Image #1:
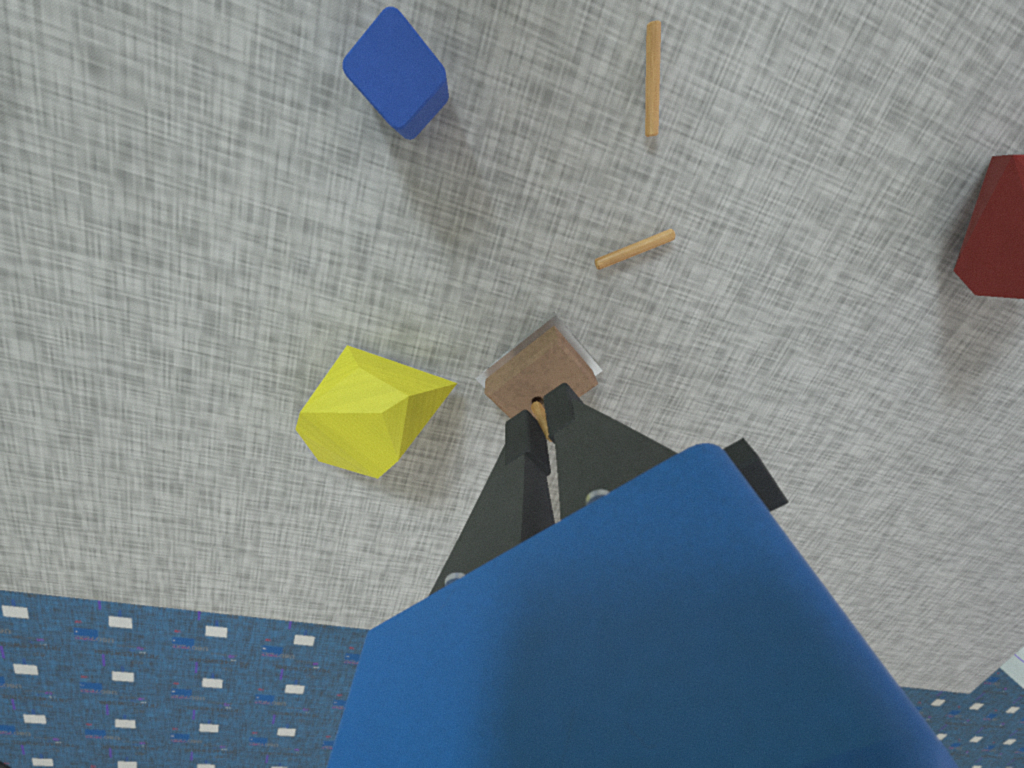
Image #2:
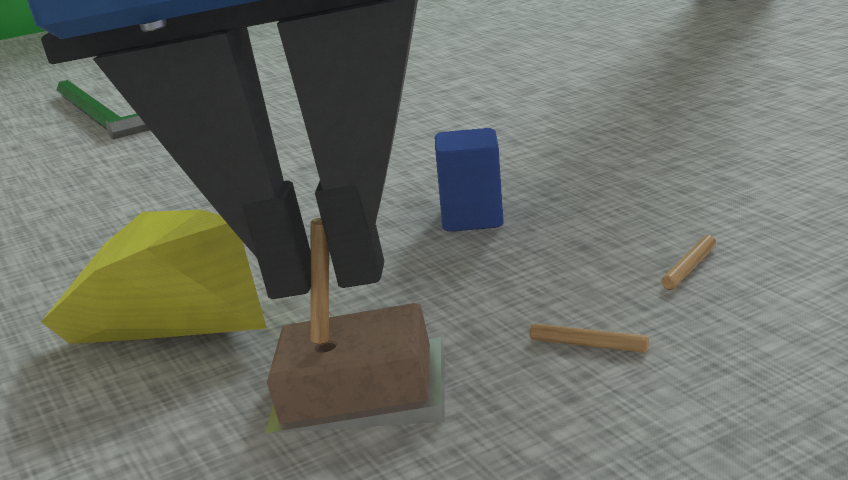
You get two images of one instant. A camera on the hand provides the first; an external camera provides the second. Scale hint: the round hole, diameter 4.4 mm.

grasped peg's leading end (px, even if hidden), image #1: x=536, y=406
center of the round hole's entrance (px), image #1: x=537, y=402
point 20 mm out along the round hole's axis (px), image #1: x=542, y=433
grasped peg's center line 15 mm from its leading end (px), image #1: x=544, y=420
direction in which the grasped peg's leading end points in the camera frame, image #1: [-0.12, -0.26, 0.96]
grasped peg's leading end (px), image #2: x=319, y=341
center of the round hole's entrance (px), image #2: x=326, y=346
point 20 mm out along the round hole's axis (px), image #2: x=304, y=269
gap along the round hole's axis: 1.6 mm
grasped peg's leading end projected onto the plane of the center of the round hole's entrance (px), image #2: x=321, y=347
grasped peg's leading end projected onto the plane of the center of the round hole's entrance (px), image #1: x=535, y=404

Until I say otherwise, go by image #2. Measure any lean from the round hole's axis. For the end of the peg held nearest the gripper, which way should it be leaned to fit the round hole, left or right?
left

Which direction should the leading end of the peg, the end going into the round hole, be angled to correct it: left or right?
right

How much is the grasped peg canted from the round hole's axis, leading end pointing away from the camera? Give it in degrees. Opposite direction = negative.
-3

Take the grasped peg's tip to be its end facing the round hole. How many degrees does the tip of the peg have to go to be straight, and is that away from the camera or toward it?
3°, away from the camera
